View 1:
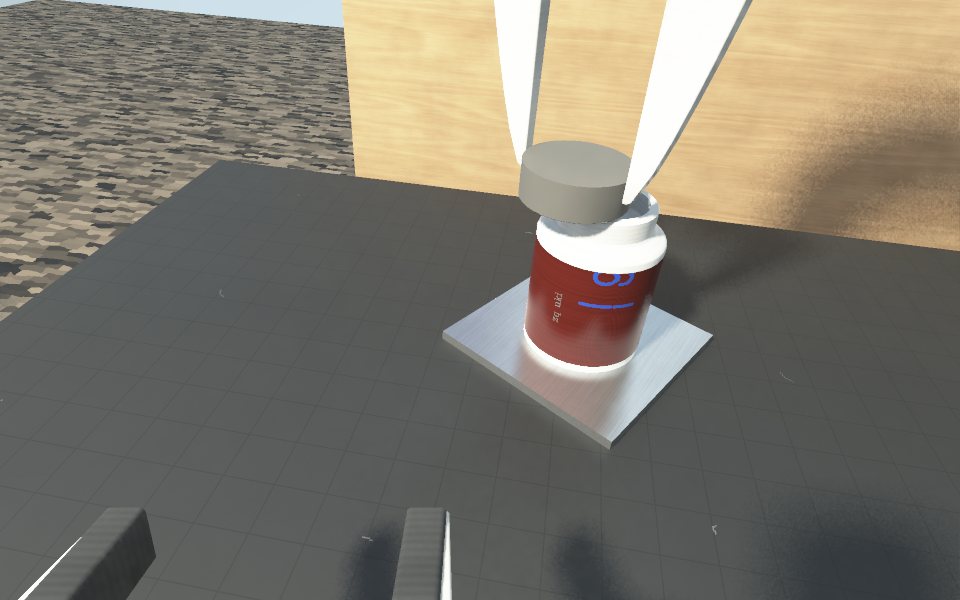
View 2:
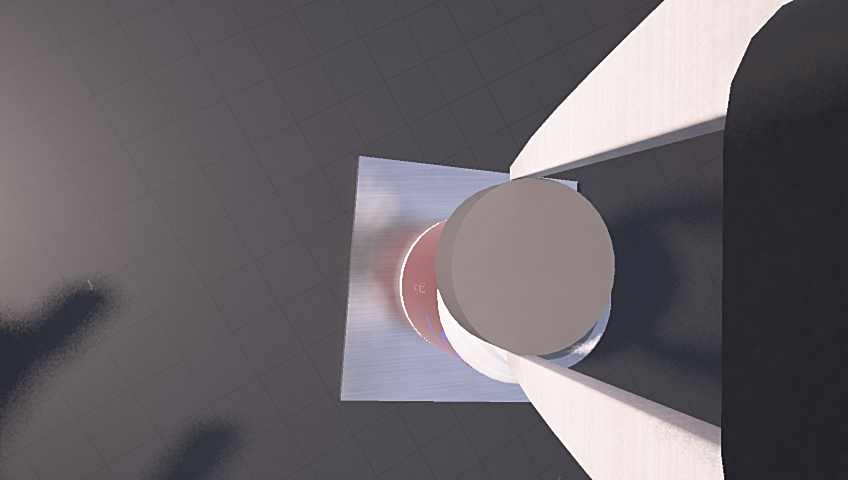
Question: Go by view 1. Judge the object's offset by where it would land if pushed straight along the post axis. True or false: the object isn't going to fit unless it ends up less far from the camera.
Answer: False
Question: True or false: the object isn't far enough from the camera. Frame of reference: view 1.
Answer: True
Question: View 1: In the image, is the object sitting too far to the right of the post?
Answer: No
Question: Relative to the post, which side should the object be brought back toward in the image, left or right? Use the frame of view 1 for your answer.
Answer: Right
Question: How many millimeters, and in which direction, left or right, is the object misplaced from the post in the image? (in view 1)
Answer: 15.8 mm, left
